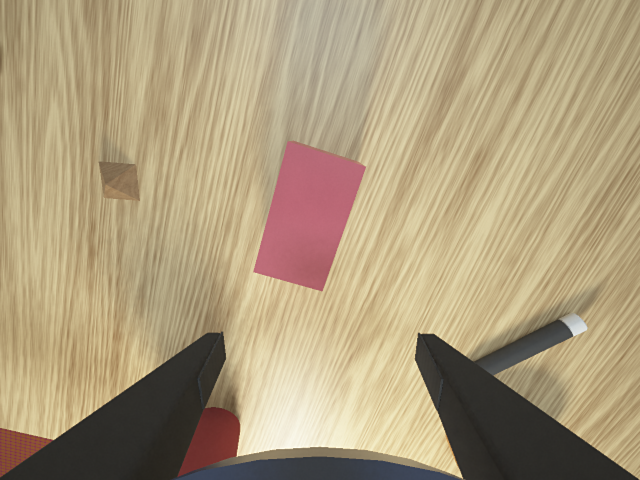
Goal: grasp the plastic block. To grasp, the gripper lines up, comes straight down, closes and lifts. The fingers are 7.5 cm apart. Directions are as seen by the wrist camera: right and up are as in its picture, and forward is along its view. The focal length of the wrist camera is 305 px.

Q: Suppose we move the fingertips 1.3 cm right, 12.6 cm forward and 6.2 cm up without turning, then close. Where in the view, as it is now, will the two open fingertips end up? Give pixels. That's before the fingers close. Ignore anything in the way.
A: [290, 214] and [383, 214]

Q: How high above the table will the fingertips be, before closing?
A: 1.1 cm

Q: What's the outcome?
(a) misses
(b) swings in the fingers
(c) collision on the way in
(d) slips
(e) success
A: c
